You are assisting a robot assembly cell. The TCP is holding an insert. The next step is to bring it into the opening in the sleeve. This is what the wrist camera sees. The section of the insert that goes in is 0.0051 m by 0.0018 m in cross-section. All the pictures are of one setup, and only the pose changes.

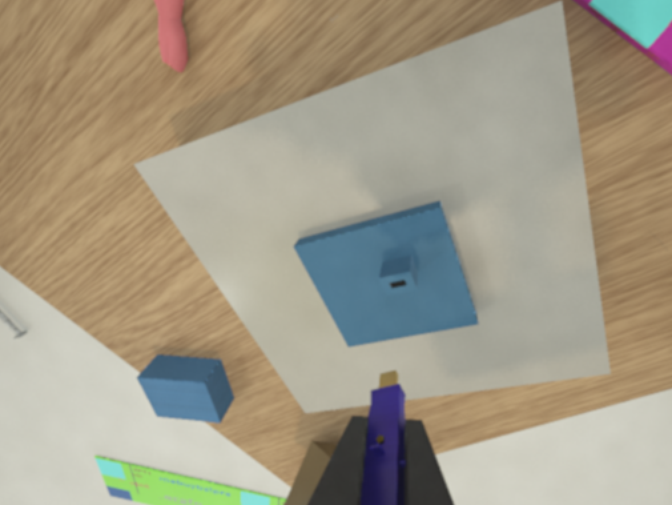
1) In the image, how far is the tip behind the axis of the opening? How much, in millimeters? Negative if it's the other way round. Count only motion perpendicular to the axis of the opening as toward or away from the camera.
10.0
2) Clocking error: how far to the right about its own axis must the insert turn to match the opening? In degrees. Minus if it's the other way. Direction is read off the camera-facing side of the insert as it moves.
2
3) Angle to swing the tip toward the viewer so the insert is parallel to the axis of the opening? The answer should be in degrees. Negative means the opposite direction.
1
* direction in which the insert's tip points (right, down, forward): [0.03, -0.41, 0.91]

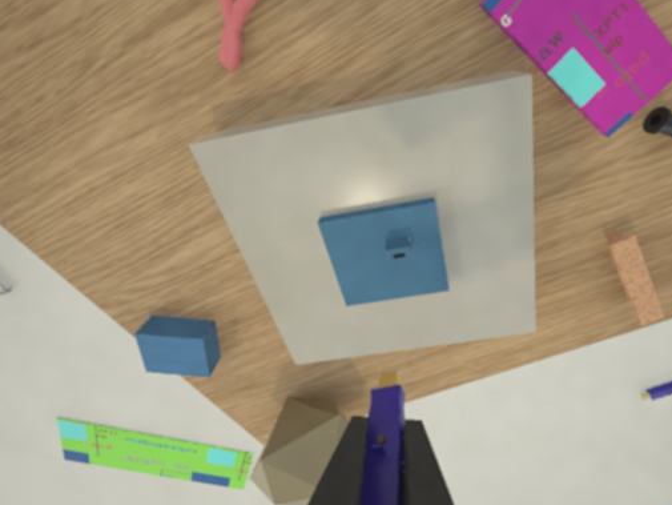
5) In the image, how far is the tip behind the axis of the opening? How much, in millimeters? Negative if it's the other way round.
-4.8
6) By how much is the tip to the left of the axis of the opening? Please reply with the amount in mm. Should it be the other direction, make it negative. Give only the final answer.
3.5
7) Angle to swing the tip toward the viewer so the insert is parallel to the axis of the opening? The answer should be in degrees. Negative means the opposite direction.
1
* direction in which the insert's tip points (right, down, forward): [0.03, -0.41, 0.91]

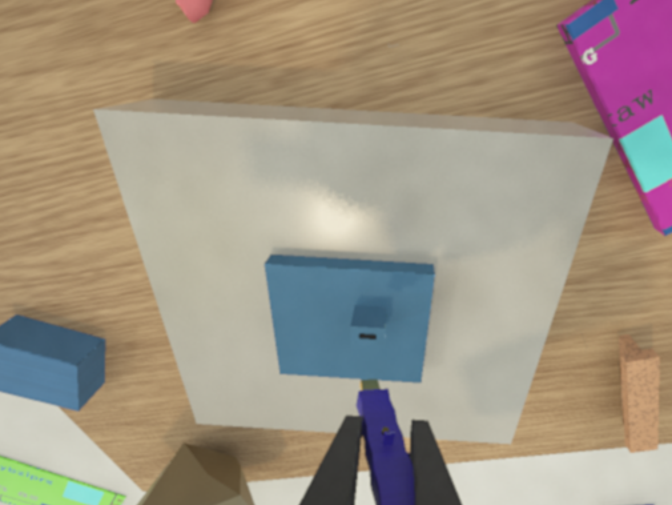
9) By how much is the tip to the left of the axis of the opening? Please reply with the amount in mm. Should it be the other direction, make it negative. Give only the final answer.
-2.0
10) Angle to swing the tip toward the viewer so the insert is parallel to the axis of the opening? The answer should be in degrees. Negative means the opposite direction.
14
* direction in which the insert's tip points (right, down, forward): [-0.26, -0.20, 0.95]

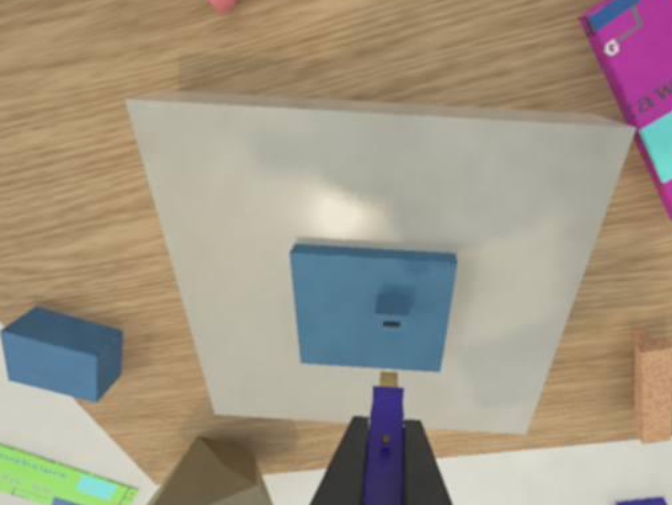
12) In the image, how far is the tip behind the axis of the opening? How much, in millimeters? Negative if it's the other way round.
0.0
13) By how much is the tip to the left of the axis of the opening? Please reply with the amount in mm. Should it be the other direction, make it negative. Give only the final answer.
0.0
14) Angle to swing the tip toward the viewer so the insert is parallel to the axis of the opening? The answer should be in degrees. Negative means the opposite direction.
0
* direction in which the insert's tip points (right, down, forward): [0.03, -0.41, 0.91]

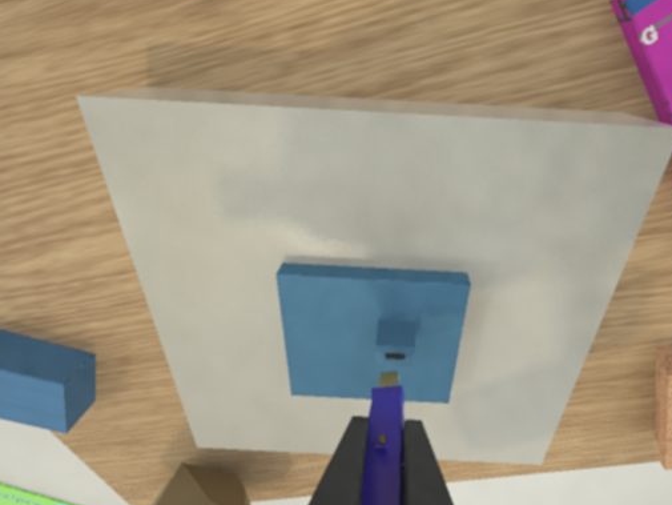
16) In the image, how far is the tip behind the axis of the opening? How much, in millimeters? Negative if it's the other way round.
2.7
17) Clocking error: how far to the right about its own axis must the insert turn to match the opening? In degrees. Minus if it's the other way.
13
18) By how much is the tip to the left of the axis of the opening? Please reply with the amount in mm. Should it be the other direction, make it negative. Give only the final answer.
1.6
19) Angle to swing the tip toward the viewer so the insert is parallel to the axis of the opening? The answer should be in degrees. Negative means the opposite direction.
0
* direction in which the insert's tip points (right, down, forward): [0.03, -0.41, 0.91]

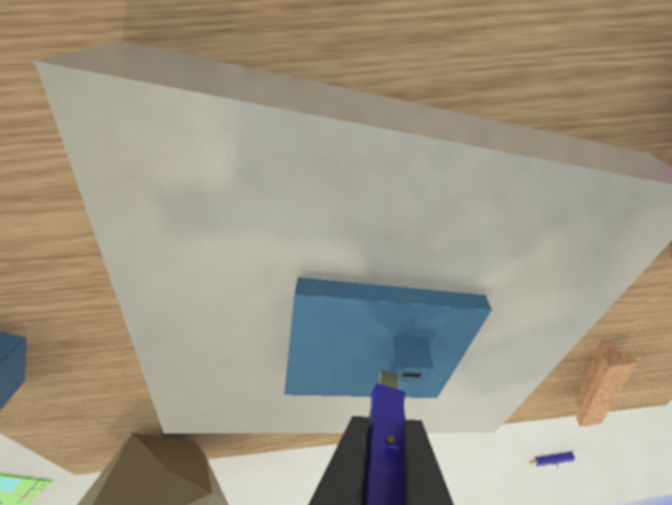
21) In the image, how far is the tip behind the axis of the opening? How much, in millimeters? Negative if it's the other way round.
-3.4
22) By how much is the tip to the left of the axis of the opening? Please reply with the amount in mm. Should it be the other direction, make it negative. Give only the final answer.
6.3
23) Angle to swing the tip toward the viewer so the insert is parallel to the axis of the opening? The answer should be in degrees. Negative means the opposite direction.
10
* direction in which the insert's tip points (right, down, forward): [0.03, -0.41, 0.91]

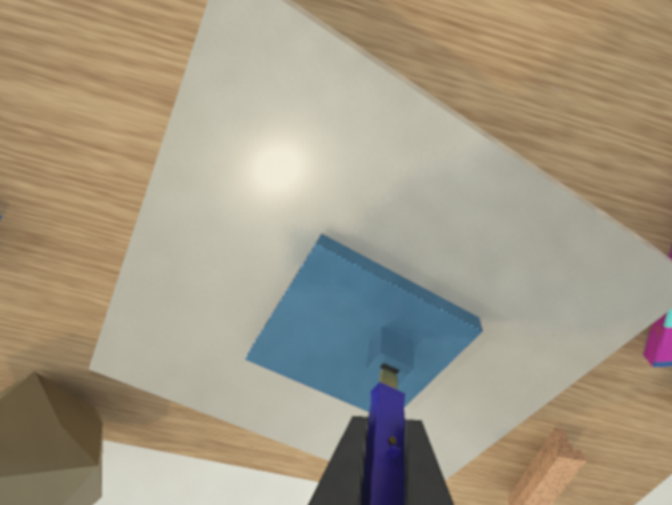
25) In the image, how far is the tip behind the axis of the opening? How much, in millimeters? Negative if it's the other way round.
0.0
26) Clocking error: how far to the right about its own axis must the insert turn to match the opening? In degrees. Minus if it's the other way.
0
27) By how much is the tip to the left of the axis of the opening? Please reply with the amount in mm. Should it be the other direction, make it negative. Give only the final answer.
0.2
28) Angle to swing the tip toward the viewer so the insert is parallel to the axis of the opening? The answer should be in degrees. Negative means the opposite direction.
0
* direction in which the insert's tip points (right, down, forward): [0.03, -0.40, 0.91]

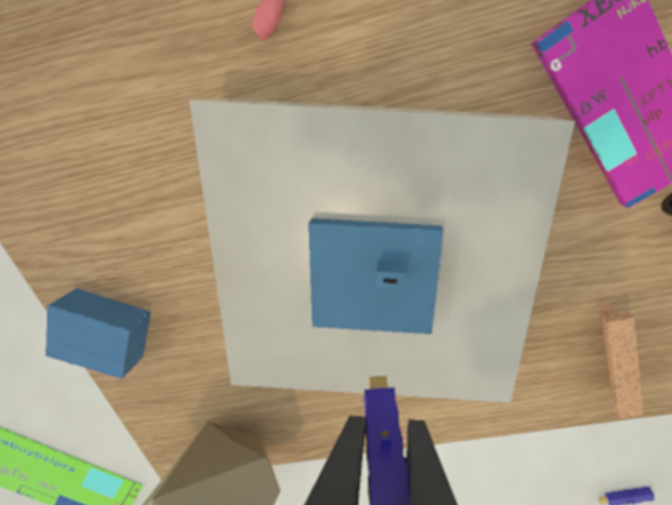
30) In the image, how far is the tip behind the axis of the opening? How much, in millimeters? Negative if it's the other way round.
3.5
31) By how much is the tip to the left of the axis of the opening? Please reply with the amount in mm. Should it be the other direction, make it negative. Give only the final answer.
1.7
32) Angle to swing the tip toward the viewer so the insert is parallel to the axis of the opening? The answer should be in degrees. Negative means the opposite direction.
3
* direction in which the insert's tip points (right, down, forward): [-0.13, -0.28, 0.95]
